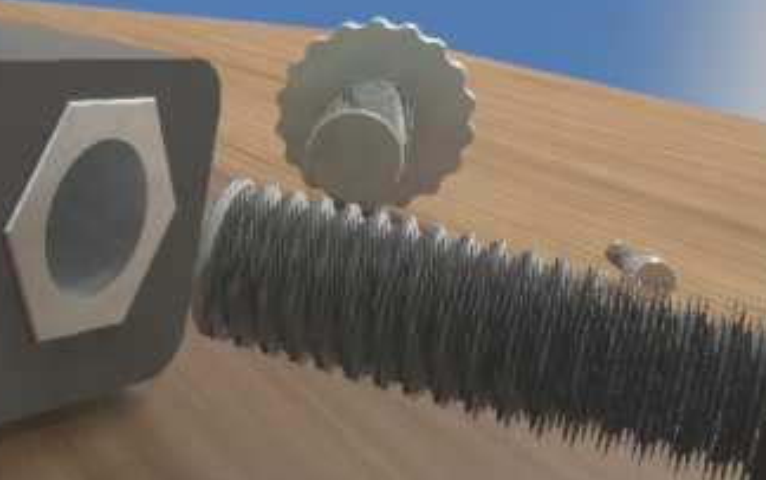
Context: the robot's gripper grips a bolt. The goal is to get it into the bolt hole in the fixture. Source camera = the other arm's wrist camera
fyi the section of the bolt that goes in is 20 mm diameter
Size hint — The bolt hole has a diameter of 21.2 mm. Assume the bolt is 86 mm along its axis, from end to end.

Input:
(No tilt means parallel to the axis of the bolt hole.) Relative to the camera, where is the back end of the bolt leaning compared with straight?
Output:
Away from the camera
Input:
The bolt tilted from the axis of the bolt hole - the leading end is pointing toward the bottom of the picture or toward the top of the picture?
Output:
down
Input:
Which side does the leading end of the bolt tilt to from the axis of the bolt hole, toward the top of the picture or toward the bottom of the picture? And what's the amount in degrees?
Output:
down, 2°
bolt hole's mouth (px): (98, 219)
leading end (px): (220, 256)
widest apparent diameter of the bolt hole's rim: 165 px
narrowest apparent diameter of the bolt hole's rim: 95 px
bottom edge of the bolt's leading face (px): (200, 330)
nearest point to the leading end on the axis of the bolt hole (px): (221, 258)
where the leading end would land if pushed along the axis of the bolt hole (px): (97, 216)
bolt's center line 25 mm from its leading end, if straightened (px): (420, 319)
